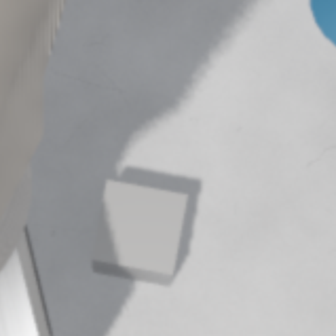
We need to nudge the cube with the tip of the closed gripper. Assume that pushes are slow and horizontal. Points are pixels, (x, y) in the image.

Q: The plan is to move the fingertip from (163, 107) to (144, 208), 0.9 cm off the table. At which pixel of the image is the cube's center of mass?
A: (139, 234)

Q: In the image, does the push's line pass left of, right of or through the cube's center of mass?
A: Through it

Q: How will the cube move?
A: It slides along with almost no turn.
